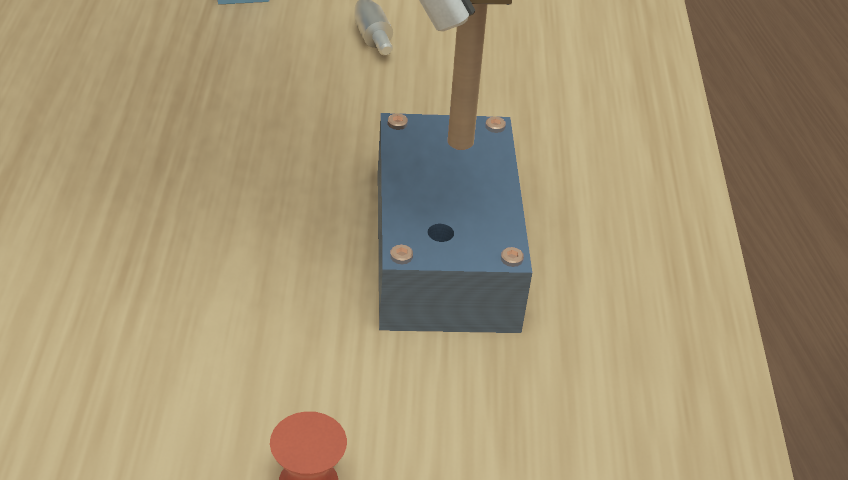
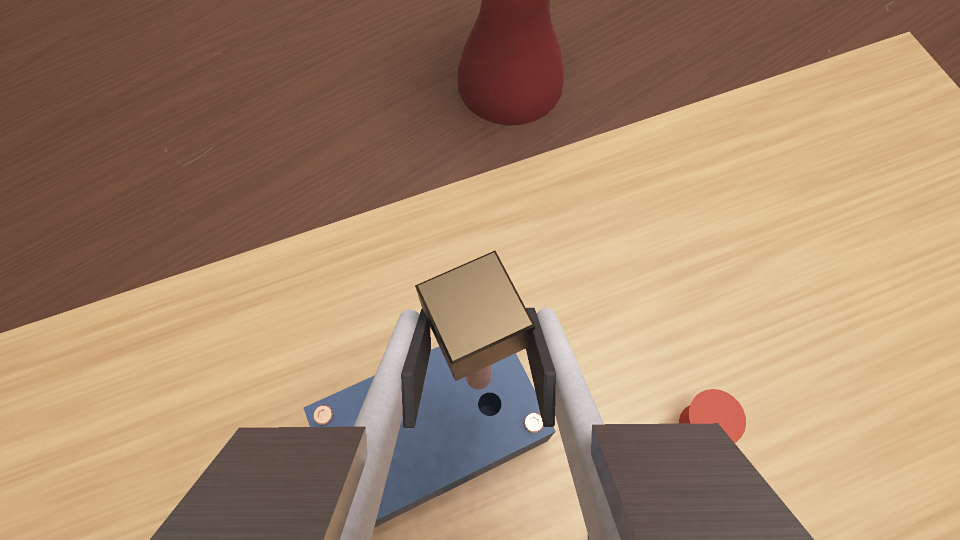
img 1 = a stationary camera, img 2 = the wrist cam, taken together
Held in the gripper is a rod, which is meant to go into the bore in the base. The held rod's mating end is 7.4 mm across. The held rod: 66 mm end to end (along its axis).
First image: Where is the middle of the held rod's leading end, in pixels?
[460, 144]
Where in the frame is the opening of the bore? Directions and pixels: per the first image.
[440, 232]
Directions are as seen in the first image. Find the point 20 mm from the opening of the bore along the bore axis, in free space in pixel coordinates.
[446, 181]
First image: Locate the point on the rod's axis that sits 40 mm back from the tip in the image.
[471, 20]
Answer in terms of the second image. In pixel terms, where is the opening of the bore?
[489, 404]
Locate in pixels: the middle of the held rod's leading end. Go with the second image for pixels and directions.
[478, 377]
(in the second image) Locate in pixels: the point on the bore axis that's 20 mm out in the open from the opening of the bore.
[490, 391]
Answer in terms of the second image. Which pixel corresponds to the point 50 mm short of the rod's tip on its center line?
[475, 328]
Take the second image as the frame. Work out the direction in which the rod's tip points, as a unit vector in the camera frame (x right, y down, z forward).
[0.01, 0.38, 0.93]
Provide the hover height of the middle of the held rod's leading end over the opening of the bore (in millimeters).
31.7 mm
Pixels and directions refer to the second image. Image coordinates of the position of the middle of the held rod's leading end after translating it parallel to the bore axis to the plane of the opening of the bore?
[478, 398]
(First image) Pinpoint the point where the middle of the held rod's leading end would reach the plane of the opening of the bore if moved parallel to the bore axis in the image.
[451, 227]
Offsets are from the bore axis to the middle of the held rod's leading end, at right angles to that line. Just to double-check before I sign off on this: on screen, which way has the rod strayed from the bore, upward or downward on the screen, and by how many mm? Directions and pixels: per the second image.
Upward, 1.8 mm
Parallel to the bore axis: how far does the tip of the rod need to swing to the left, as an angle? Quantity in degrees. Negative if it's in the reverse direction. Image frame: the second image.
+1
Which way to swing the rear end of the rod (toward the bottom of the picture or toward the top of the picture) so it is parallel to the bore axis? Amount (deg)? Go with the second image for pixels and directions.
up, 1°
